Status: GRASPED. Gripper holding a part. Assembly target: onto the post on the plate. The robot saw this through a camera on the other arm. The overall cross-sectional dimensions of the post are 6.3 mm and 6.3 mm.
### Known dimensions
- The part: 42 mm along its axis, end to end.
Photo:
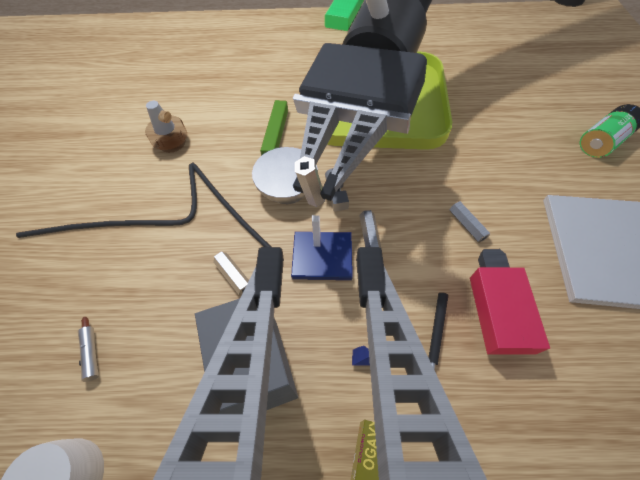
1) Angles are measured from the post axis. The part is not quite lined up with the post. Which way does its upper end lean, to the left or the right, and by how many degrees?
To the left, 9°
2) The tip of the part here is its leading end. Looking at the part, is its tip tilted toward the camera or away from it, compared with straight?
away
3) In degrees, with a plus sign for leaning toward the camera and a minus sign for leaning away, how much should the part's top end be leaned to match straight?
-5°
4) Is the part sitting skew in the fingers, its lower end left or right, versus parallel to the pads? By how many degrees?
0°
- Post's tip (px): (315, 218)
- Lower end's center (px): (316, 199)
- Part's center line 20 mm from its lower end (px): (311, 184)
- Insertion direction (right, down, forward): [0.02, 0.50, 0.86]
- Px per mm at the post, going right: 1.2
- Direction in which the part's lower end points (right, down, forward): [0.18, 0.41, 0.89]
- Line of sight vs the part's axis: 33°
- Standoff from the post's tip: 24.9 mm
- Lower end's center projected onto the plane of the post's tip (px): (317, 217)
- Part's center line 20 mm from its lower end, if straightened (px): (315, 182)
